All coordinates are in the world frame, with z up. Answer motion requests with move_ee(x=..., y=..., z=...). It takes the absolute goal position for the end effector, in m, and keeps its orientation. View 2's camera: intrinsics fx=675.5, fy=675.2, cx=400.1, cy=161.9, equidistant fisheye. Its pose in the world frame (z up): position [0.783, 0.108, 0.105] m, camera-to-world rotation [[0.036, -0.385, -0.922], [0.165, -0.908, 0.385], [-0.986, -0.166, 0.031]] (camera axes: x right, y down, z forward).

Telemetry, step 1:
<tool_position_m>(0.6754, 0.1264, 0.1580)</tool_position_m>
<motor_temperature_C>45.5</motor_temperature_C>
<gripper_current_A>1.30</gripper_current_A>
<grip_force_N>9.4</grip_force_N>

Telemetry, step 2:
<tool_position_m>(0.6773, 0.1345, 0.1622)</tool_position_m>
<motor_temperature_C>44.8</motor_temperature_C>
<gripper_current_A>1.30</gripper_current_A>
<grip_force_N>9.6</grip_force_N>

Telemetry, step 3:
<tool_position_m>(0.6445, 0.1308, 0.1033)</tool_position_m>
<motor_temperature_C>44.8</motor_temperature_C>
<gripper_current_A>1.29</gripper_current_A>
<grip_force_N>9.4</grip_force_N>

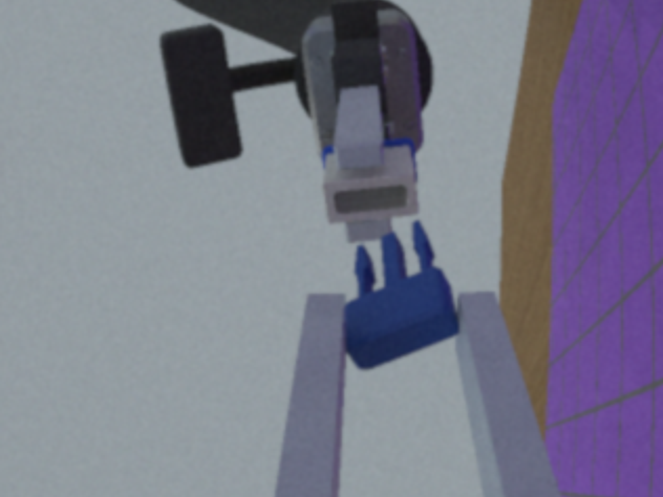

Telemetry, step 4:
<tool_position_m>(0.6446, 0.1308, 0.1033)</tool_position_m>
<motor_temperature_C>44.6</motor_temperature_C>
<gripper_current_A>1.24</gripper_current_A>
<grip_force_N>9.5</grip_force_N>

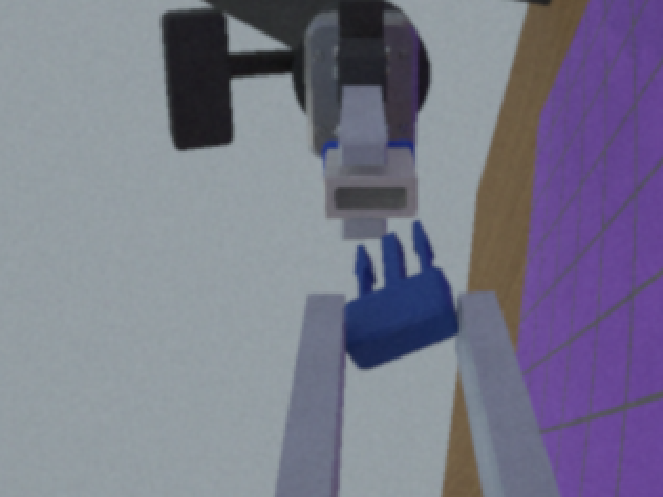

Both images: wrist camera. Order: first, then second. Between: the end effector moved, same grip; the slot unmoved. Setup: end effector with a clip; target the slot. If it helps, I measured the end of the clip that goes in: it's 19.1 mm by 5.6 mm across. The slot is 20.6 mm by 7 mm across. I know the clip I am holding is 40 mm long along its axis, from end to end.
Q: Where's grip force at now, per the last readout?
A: 9.5 N
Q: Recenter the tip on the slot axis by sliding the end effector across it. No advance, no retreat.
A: move_ee(x=0.6456, y=0.1308, z=0.1083)
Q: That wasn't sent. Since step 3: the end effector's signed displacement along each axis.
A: (0.0001, 0.0000, 0.0000)
